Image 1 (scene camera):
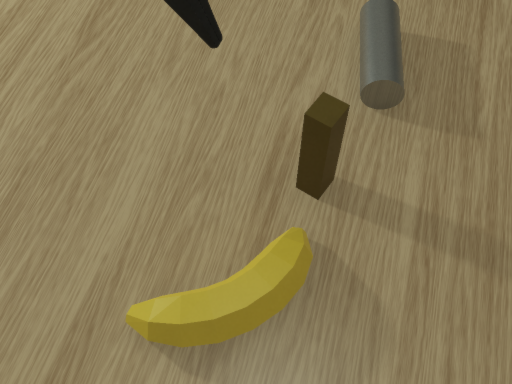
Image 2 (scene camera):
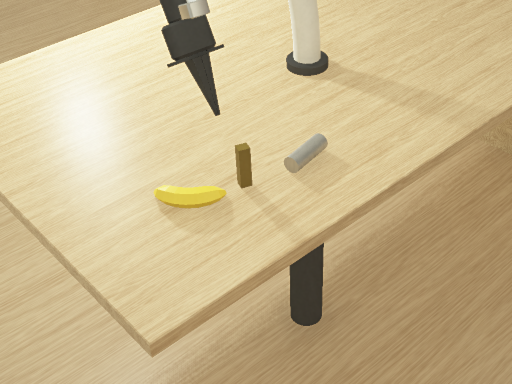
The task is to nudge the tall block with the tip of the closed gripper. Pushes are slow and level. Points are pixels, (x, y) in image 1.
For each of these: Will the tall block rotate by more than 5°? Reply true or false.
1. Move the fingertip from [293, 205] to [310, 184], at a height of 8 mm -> false
